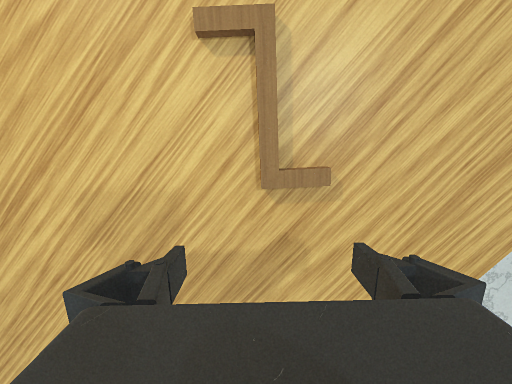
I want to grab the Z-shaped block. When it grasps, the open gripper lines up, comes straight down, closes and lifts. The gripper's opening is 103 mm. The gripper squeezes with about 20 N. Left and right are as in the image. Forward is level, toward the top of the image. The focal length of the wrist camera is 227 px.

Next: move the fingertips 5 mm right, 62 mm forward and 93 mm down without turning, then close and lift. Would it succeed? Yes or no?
Yes

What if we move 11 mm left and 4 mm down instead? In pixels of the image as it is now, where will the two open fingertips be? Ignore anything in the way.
(169, 257) and (332, 254)

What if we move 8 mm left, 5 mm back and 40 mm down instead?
(190, 239) and (320, 237)

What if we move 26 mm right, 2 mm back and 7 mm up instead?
(227, 268) and (400, 265)

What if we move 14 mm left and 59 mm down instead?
(189, 224) and (307, 222)

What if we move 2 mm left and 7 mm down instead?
(186, 254) and (344, 251)

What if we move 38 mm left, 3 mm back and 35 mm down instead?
(149, 241) and (284, 238)

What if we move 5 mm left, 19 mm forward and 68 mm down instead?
(200, 200) and (316, 199)

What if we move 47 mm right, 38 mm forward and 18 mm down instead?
(260, 193) and (415, 191)
